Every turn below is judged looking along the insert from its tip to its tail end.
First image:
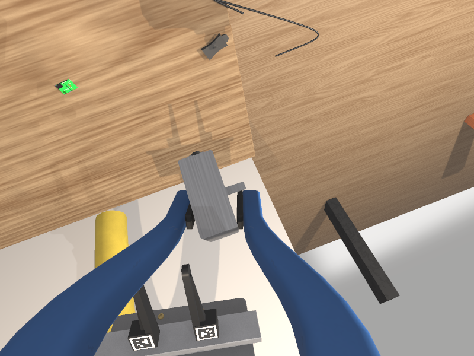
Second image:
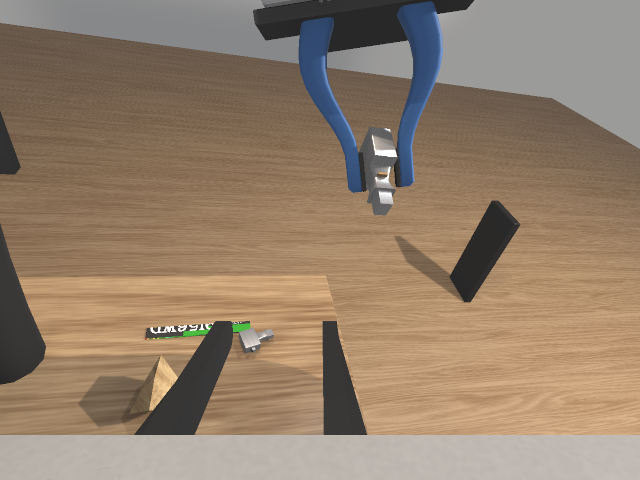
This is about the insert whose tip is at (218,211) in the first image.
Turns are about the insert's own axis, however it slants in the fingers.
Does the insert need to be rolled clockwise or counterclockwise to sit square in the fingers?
Counterclockwise
